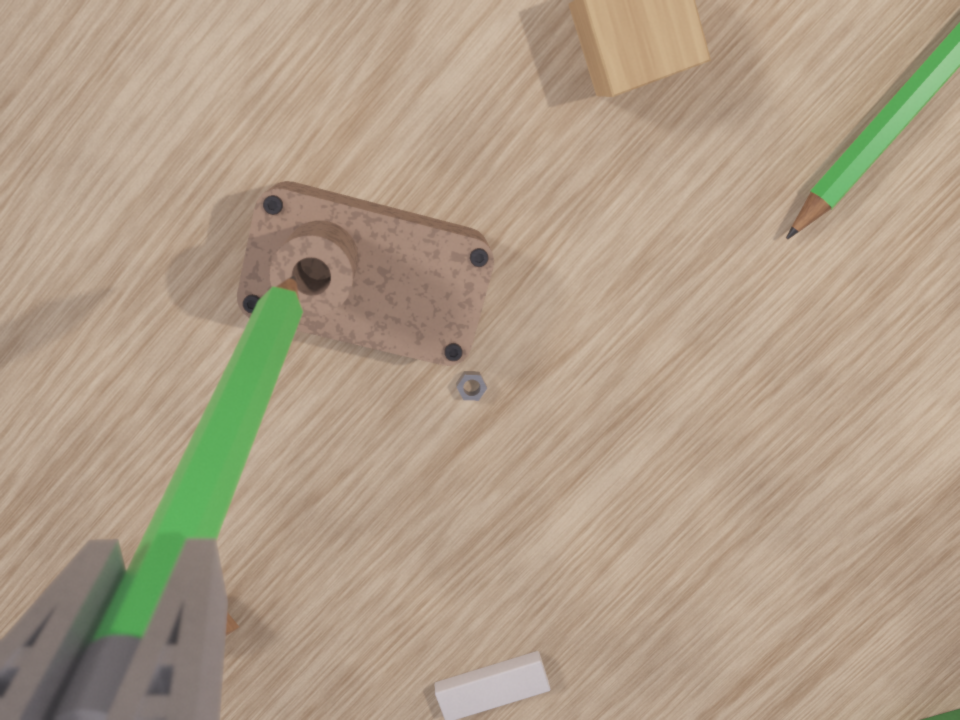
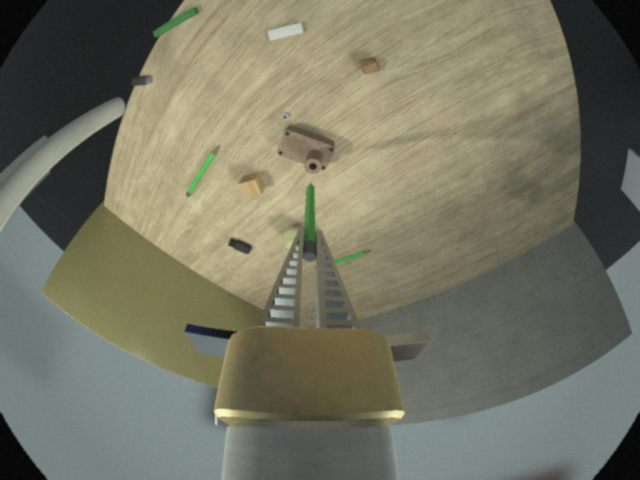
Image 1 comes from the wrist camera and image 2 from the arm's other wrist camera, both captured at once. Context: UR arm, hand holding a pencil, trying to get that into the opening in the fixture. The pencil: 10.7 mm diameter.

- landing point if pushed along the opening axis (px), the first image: [306, 255]
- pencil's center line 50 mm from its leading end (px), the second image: [310, 200]
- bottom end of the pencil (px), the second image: [310, 183]
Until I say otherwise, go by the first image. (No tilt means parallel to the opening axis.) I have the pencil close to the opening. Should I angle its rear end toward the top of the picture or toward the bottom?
Top
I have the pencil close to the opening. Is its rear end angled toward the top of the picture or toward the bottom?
Bottom
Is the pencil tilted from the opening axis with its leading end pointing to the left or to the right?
right
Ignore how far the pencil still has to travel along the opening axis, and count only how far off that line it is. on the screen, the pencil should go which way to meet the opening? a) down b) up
a
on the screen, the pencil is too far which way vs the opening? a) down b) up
b
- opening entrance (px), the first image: [311, 276]
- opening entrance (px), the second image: [312, 166]
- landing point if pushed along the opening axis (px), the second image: [313, 170]
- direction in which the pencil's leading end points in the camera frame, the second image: [-0.03, -0.58, 0.82]
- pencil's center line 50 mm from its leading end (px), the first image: [251, 374]
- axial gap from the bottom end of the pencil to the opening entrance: 33 mm
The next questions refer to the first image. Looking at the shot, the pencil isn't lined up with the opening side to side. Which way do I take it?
Right
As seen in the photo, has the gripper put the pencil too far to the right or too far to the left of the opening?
It has put it too far to the left.
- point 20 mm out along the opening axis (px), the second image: [311, 173]
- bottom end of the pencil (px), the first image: [293, 277]
